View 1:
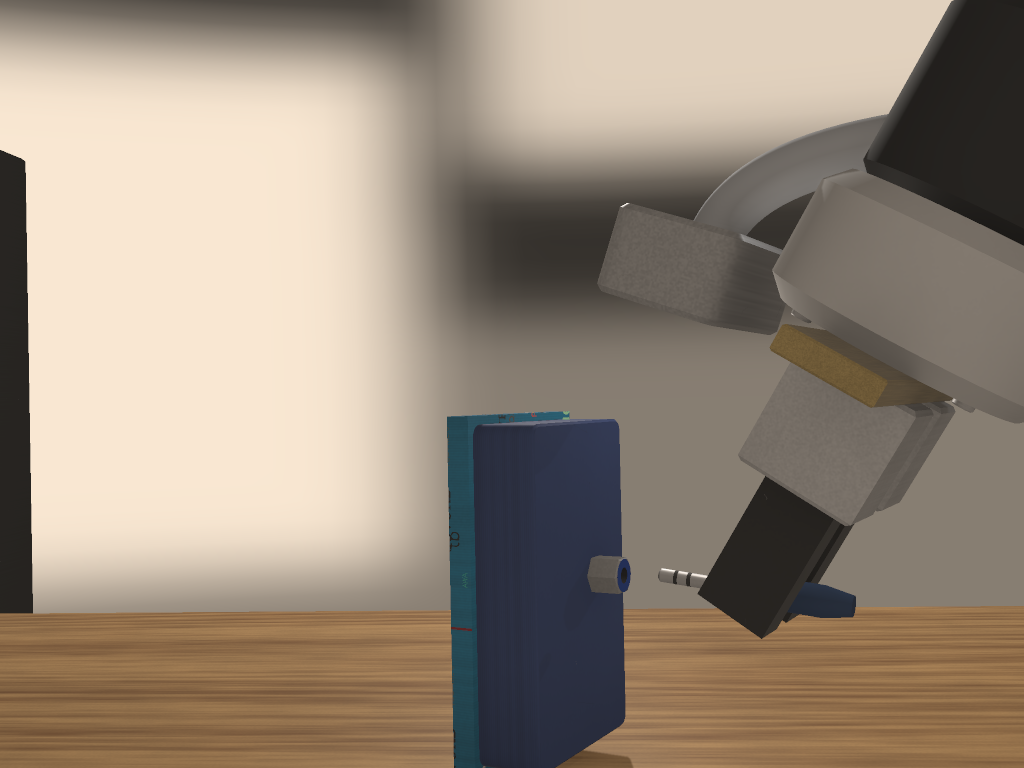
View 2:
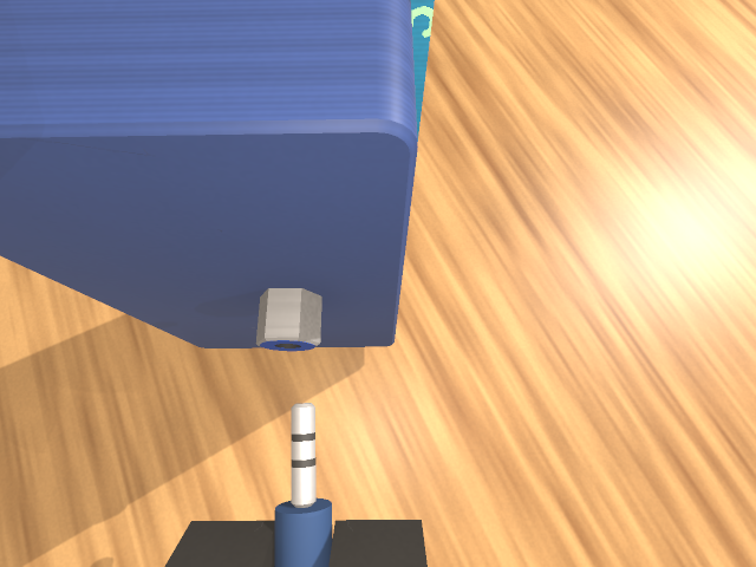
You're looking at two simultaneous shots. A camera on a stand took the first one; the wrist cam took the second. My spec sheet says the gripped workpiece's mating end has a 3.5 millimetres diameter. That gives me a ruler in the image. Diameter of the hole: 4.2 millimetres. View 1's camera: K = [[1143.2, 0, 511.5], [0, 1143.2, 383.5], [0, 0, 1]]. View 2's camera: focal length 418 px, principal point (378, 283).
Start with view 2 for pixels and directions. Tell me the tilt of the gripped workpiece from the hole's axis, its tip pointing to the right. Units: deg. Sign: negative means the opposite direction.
-3
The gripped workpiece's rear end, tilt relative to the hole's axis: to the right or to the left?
right
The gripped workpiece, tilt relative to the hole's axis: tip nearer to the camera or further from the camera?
nearer
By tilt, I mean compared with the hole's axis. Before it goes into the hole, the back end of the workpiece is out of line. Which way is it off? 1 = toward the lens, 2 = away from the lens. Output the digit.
2
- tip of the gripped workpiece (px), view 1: (659, 574)
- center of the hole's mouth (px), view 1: (623, 575)
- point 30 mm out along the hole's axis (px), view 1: (735, 582)
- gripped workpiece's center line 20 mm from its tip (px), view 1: (735, 587)
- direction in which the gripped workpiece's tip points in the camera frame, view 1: [-0.89, -0.08, 0.46]
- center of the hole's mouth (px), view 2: (287, 345)
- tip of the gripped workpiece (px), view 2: (303, 403)
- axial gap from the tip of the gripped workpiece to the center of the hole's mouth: 0.0088 m
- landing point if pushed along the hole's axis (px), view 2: (306, 345)
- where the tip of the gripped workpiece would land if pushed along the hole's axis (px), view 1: (628, 572)
